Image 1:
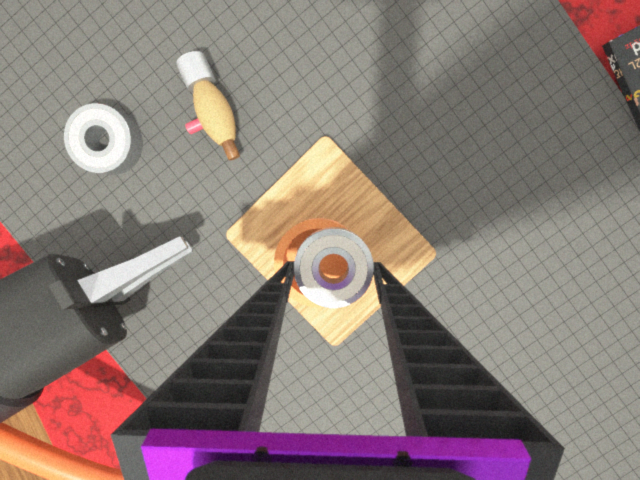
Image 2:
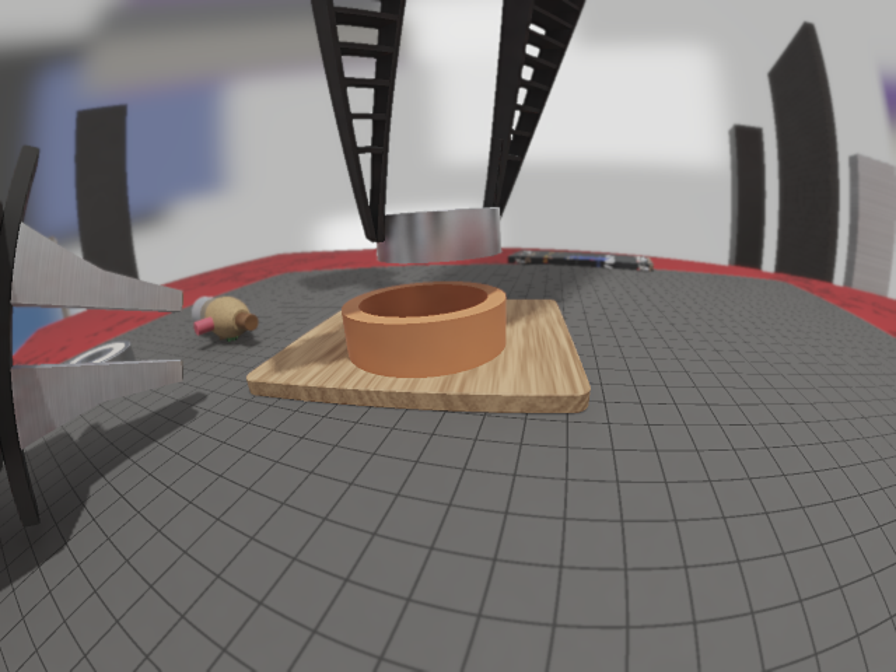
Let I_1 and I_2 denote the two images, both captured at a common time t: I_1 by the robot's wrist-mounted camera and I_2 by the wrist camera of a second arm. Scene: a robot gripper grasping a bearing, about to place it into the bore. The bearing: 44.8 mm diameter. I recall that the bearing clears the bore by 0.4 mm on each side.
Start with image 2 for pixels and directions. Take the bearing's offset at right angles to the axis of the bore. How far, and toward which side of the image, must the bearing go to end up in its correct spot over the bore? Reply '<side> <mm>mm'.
left 7.0mm
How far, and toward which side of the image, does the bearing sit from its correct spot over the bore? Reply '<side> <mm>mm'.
right 7.0mm
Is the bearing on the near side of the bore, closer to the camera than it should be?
No
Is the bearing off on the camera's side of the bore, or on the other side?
the other side
